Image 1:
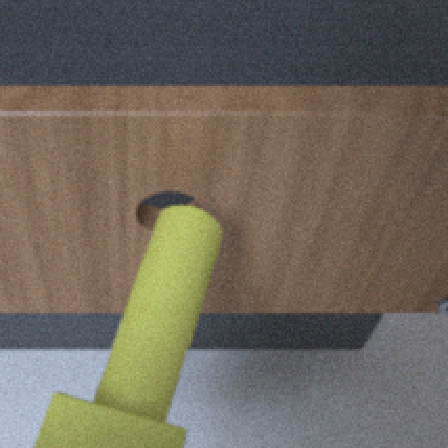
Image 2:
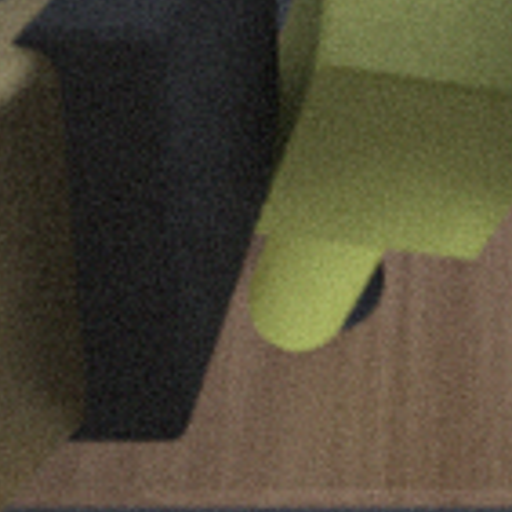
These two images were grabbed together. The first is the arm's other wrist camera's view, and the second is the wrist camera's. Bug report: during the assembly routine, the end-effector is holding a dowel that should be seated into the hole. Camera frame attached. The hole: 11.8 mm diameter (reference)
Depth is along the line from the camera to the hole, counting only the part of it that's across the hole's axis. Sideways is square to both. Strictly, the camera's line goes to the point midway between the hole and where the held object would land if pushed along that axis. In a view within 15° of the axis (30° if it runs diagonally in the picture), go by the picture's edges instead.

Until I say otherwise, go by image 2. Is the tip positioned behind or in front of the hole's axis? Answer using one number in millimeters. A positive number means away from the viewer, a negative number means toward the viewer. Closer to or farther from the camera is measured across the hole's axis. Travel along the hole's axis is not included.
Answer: -2.8
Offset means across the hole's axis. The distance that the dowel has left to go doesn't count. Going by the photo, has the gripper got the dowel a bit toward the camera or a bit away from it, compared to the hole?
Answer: A bit toward the camera, 2.8 mm.
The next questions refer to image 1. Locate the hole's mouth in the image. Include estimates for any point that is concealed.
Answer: [168, 213]
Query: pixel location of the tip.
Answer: [189, 229]
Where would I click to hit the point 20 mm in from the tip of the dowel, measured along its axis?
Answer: [157, 328]
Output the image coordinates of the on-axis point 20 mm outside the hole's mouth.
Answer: [170, 309]
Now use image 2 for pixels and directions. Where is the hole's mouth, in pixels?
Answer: [336, 281]
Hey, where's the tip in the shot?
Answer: [298, 297]
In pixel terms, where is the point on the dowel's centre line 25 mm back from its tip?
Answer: [342, 206]
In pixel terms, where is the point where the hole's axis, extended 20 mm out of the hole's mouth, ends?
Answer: [318, 211]
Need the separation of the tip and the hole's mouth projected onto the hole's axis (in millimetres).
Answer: 6.9
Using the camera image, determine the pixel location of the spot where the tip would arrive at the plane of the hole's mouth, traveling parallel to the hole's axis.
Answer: [305, 318]
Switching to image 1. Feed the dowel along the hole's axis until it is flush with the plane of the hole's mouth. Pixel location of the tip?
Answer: [188, 196]
